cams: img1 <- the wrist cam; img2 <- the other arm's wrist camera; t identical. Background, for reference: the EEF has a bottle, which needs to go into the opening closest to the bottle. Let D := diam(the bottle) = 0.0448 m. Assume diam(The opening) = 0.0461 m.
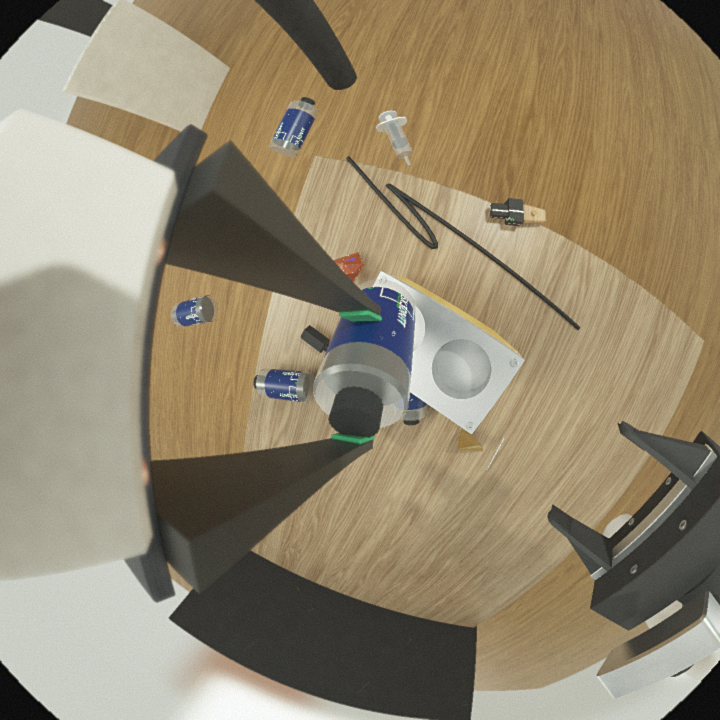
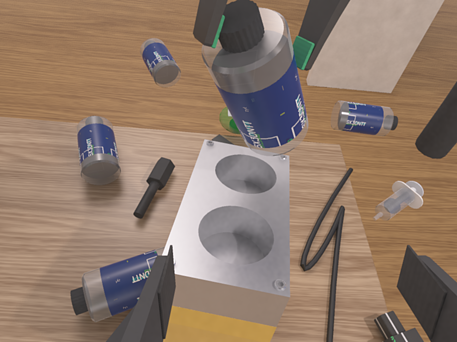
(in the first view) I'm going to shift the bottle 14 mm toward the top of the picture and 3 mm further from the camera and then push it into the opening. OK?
Not yet. That move goes the wrong way. Swing the bottle's back end 33° toward the top of the picture and 9° further from the camera, pivoting on its leading end. Move the bottle 14 mm toward the bottom of the picture and 3 mm further from the camera. Then slide it straight in.
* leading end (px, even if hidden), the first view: x=381, y=308
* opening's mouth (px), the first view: x=396, y=327
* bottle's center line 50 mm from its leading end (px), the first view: x=369, y=358
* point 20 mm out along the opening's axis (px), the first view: x=388, y=328
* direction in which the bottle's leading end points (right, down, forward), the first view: [0.18, -0.66, 0.72]
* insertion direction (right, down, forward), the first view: [0.42, -0.15, 0.90]
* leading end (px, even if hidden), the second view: x=275, y=129
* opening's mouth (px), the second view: x=246, y=172
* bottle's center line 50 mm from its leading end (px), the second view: x=257, y=79
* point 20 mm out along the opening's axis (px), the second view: x=250, y=150
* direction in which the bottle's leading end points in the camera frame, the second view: [0.31, 0.47, 0.83]
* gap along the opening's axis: 37 mm
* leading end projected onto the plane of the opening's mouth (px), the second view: x=264, y=171
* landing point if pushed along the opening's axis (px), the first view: x=398, y=308

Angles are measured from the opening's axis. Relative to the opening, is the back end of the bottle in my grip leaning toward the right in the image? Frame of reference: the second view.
No

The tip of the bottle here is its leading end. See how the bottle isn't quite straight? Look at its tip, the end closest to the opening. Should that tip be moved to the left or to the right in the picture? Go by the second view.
Left
